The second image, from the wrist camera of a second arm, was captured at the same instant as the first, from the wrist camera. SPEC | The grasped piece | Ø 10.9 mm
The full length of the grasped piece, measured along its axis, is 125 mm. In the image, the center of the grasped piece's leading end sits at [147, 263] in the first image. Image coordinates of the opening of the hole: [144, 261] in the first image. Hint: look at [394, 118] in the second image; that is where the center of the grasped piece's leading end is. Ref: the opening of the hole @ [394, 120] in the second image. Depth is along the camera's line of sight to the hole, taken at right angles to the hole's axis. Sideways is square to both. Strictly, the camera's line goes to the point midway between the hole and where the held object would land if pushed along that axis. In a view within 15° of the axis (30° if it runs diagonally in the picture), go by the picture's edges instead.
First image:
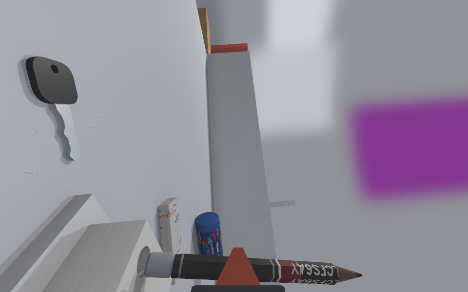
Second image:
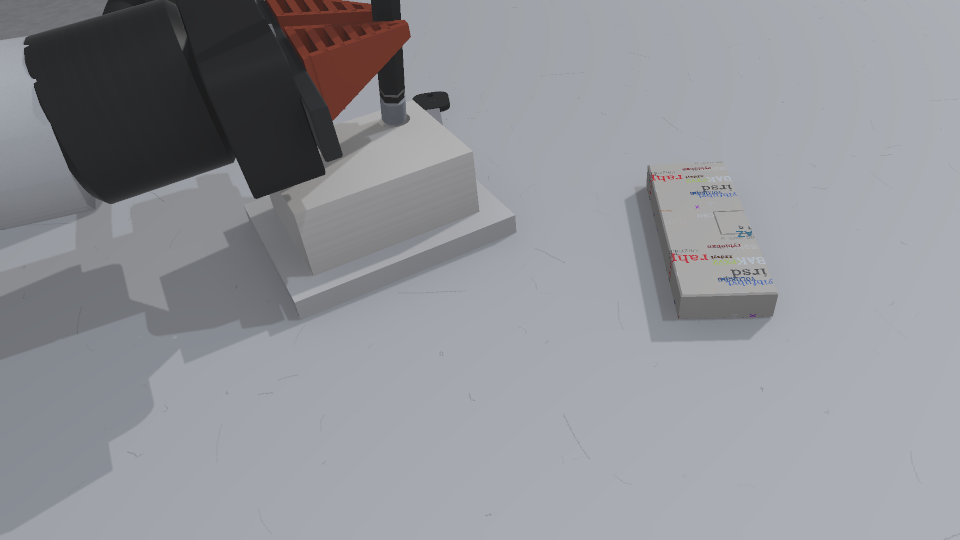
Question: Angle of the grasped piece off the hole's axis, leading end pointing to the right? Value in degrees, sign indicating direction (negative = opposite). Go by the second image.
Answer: -5
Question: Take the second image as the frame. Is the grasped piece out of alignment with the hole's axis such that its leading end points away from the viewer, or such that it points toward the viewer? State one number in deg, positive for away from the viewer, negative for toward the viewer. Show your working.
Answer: If it were straight, the grasped piece would be seen about 64° from end-on
It's seen about 49° from end-on
Its rear end leans 64 - 49 = 15° toward the viewer, so its leading end points away from the viewer
=> +15
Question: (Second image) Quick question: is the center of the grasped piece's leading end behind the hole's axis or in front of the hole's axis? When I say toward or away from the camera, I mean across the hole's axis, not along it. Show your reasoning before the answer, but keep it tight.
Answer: The second image: leading end at [394, 118], hole at [394, 120]
The first image: leading end at [147, 263], hole at [144, 261]
Let g be the gap along the axis, d the offset away from the second image's camera, and s the offset to the right in the second image
s ≈ -0.1 mm
In the second image it looks 0.6 mm out along the axis: 0.9 g + 0.44 d = 0.6
In the first image it looks 1.2 mm across the axis (down is positive): -0.73 d - 0.68 s = 1.2
Solving: g = 1.4 mm, d = -1.6 mm
=> in front
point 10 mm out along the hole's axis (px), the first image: [164, 259]
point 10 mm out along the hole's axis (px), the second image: [390, 99]
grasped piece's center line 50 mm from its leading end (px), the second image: [386, 17]
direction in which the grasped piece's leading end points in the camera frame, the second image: [-0.04, 0.58, 0.81]
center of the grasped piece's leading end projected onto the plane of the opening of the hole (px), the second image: [394, 121]
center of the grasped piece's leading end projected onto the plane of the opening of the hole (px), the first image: [144, 264]
